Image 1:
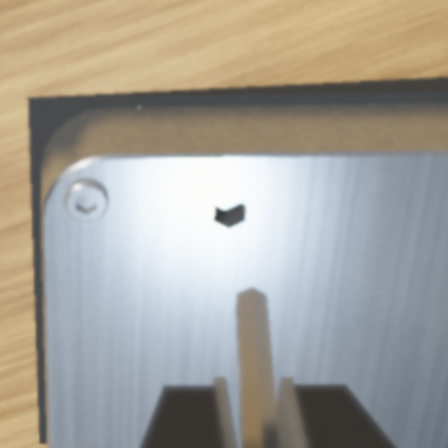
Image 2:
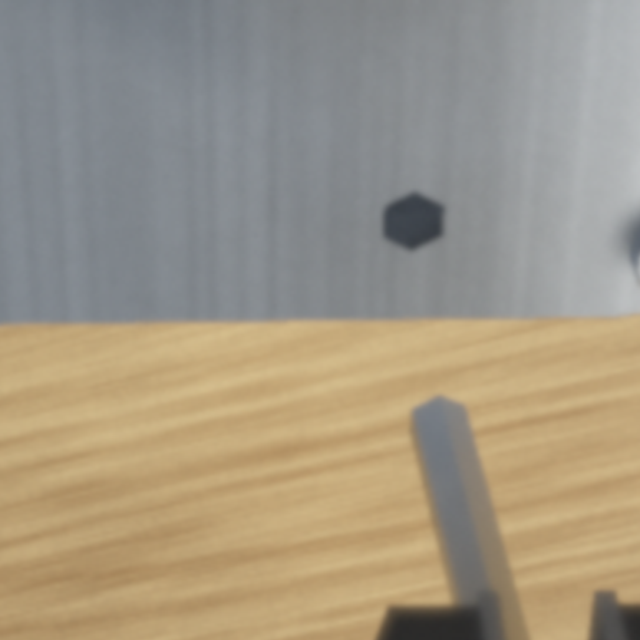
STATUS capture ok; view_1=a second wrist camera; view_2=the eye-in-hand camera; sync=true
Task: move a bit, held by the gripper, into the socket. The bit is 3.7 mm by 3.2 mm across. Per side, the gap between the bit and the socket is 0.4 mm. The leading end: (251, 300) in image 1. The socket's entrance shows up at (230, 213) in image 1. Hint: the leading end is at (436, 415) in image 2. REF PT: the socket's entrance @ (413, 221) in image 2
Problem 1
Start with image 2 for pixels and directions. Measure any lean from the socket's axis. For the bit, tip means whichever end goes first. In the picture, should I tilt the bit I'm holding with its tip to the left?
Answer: No

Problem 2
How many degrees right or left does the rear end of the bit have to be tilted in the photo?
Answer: 4° left.

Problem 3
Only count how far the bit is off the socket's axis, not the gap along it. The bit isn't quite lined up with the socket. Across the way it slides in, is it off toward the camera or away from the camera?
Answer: away

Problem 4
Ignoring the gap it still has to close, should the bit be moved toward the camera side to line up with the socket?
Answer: Yes

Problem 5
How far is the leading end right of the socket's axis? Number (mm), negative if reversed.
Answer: -0.3

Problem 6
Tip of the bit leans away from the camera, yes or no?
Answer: No

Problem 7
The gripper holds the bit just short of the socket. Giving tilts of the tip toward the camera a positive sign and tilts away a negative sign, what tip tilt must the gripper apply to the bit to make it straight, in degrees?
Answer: -7°
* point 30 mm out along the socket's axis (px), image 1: (261, 374)
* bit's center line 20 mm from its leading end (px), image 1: (257, 408)
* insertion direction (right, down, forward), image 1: [-0.01, -0.62, 0.79]
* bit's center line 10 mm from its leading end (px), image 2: (467, 532)
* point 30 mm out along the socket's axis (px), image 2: (453, 497)
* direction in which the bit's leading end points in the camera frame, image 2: [-0.11, -0.69, 0.72]
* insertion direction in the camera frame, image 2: [-0.01, -0.61, 0.79]
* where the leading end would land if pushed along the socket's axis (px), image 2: (412, 244)
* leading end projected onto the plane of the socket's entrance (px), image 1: (231, 201)

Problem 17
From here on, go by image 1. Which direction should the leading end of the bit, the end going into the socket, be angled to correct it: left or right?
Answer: left
